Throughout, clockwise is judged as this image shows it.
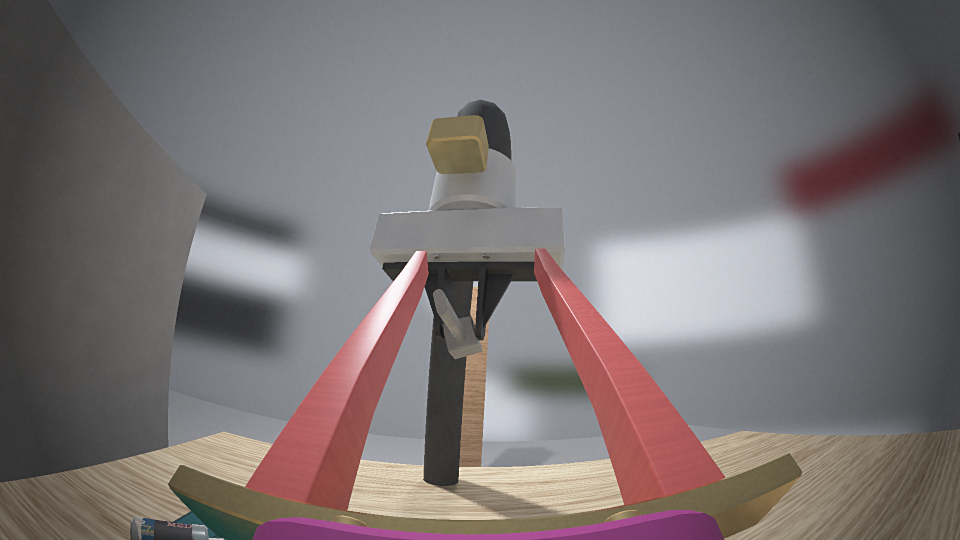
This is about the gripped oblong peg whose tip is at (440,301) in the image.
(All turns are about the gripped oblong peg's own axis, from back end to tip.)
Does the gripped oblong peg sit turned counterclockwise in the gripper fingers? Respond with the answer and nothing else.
Yes

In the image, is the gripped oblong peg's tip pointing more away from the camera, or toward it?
Toward
